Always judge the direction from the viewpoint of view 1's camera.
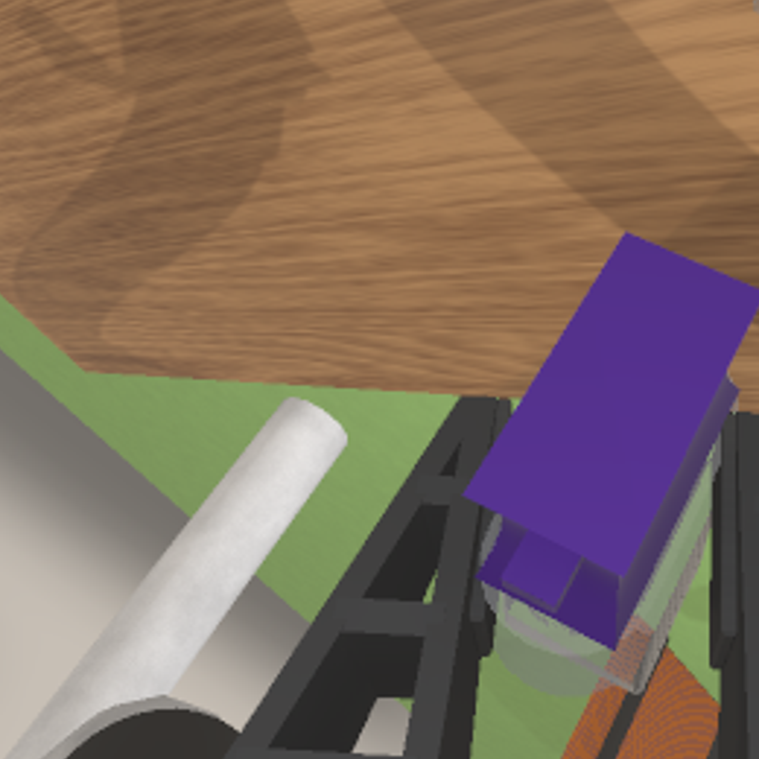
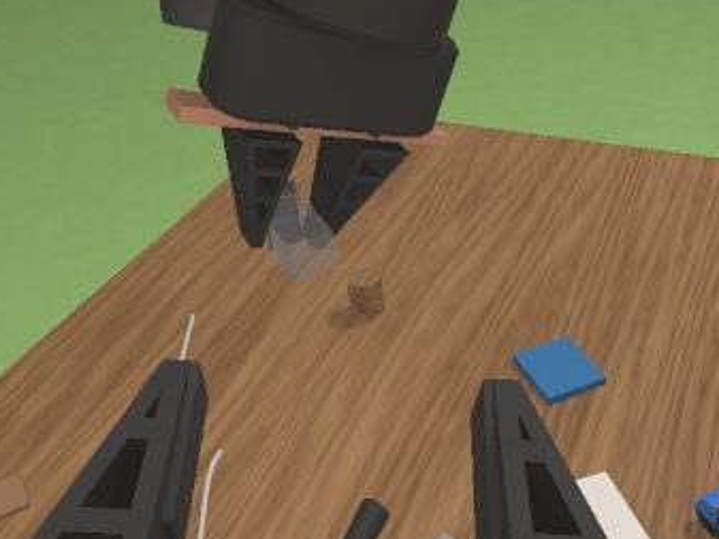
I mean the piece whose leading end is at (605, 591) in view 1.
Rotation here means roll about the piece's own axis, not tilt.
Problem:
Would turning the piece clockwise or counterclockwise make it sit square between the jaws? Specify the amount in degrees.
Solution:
23° counterclockwise
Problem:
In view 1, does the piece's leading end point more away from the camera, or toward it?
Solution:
Away
